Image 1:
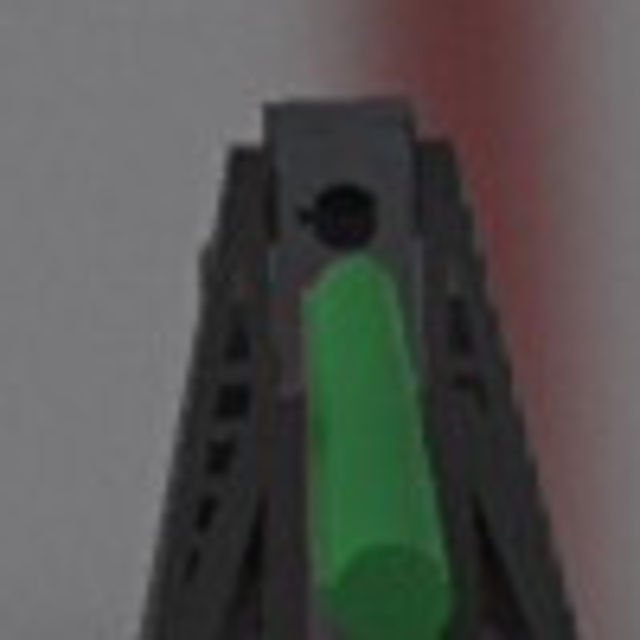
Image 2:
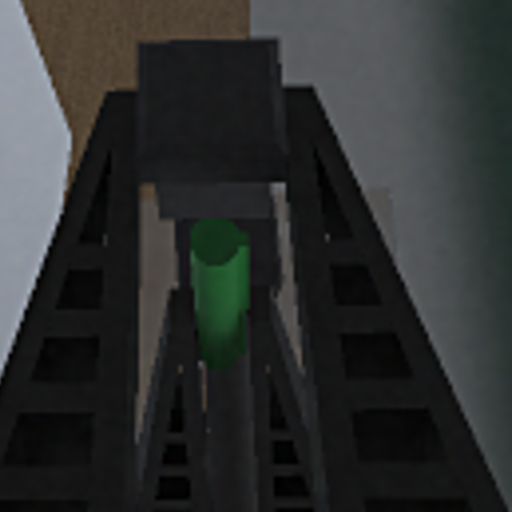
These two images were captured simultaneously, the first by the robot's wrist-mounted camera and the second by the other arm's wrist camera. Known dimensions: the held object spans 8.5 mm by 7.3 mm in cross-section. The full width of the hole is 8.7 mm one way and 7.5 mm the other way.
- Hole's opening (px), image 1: (346, 217)
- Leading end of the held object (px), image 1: (355, 296)
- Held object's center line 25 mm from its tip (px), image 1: (368, 400)
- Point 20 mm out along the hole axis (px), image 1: (353, 278)
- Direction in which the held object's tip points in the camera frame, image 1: [0.05, -0.12, 0.99]
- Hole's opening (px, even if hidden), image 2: (212, 173)
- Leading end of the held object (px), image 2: (214, 240)
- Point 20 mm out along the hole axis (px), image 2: (214, 228)
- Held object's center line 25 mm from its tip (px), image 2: (216, 293)
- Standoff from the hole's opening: 24.7 mm
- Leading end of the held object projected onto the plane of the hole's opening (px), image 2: (212, 174)
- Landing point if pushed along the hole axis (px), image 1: (346, 217)

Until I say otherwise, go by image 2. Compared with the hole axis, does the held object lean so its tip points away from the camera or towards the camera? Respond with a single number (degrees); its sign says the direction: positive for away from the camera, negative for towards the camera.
0

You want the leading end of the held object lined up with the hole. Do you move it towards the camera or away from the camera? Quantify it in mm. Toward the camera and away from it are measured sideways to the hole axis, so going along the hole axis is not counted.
0.1 mm away
